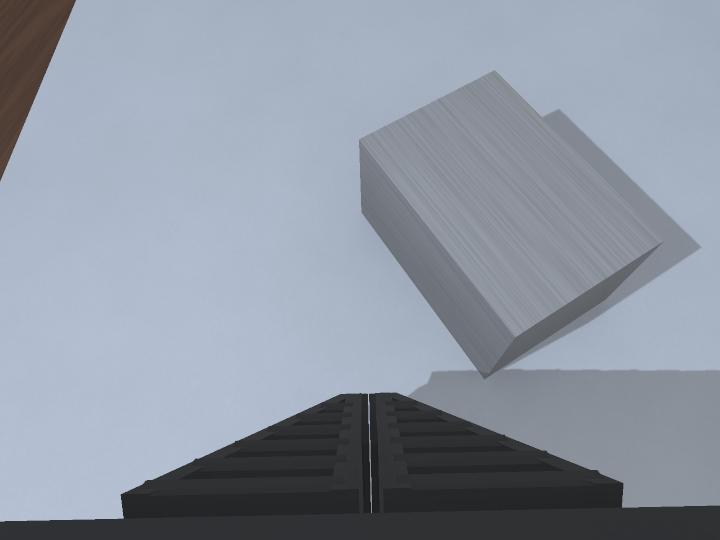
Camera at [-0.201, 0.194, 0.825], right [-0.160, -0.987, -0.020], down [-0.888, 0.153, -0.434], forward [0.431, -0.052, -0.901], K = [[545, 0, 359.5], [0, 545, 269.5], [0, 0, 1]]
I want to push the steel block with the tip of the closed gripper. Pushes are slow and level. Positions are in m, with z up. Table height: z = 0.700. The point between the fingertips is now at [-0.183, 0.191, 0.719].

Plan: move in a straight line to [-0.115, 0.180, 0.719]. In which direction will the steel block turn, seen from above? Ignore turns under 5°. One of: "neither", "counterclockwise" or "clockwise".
clockwise
